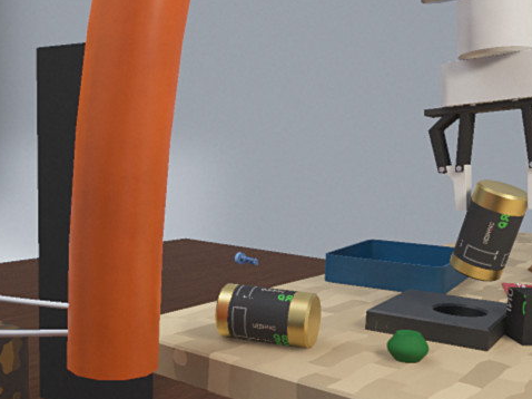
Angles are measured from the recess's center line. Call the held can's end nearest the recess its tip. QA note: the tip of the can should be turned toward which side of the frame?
Right
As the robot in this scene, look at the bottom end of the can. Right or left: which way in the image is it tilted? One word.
left
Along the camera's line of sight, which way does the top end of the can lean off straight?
Toward the camera
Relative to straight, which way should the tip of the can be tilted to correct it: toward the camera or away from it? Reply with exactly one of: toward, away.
toward
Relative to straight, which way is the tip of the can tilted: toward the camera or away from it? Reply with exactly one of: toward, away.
away
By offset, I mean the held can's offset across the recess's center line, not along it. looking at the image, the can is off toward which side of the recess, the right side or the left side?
the right side
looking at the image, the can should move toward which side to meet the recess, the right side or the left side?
the left side
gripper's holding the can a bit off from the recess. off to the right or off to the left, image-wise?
to the right
